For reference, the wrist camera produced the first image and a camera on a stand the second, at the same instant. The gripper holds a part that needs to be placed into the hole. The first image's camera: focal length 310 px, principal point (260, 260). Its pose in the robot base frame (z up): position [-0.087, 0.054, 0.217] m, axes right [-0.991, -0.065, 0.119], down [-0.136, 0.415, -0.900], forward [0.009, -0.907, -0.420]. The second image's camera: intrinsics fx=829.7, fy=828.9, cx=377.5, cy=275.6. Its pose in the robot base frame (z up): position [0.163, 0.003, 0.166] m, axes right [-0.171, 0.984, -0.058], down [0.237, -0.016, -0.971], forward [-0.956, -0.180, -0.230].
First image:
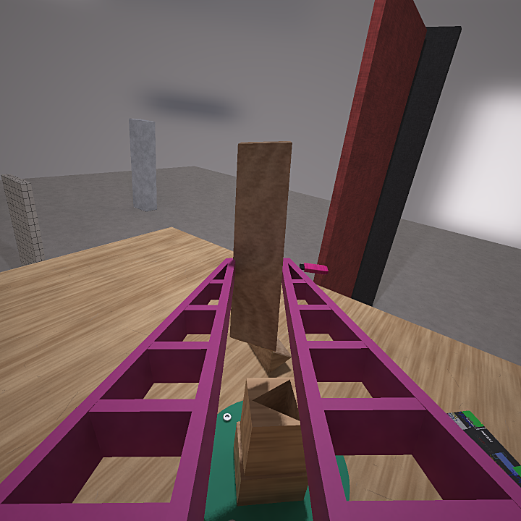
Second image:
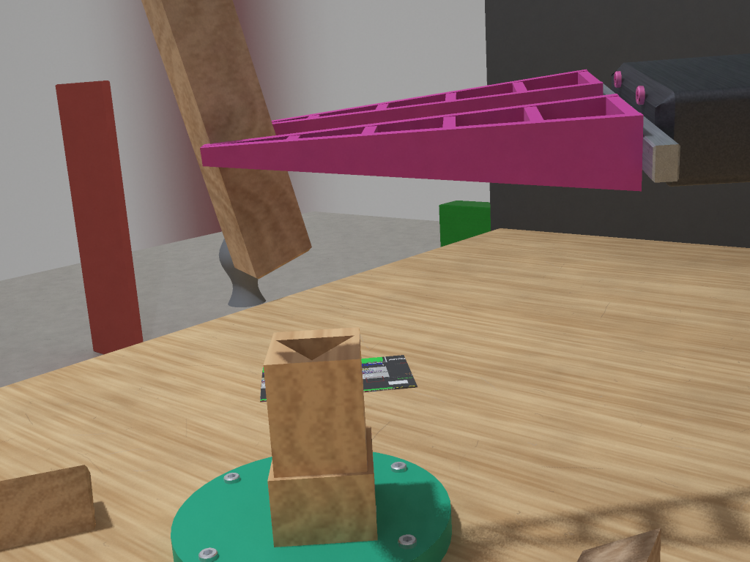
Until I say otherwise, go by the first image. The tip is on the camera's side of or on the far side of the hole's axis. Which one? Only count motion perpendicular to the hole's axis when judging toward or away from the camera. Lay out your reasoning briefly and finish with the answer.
The first image: tip at (259, 339), hole at (281, 399)
The second image: tip at (268, 266), hole at (314, 345)
Let g be the gap along the axis, d the offset away from the first image's camera, and s the offset to the right in the first image
s ≈ -17.6 mm
In the first image it looks 26.1 mm out along the axis: 0.67 g + 0.74 d + 0.05 s = 26.1
In the second image it looks 26.8 mm out along the axis: 0.95 g + 0.11 d + 0.28 s = 26.8
Solving: g = 32.6 mm, d = 6.9 mm
=> Far side

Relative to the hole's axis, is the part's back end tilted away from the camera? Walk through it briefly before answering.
If it were straight, the part would be seen about 51° from end-on
It's seen about 63° from end-on
Its back end leans 63 - 51 = 12° away from the camera, so its tip points towards the camera
=> Yes

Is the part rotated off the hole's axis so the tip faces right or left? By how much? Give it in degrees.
5° right

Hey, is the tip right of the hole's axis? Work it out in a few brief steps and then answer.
Tip at (259, 339), hole at (281, 399)
Gap along the axis ≈ 32.6 mm
Pushed straight in, it lands at (252, 383)
Its miss has a component of 30.8 px left
Scale that way ≈ 1.75 px/mm
Offset = 30.8 / 1.75 = 17.6 mm
=> No

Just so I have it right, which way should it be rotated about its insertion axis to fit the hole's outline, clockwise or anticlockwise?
Anticlockwise

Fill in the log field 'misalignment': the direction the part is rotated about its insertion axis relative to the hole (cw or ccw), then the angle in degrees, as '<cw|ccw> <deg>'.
cw 7

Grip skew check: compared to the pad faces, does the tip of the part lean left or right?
Left
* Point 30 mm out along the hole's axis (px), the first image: (289, 358)
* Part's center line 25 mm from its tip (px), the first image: (262, 295)
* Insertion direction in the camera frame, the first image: [-0.12, 0.90, 0.42]
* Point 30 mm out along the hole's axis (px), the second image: (307, 262)
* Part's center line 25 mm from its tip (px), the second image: (244, 193)
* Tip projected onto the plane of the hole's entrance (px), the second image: (277, 360)

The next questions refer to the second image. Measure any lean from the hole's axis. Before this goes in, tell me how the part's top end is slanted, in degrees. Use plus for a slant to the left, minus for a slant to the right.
+13°

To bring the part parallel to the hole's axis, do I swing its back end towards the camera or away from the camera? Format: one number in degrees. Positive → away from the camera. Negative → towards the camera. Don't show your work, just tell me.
0
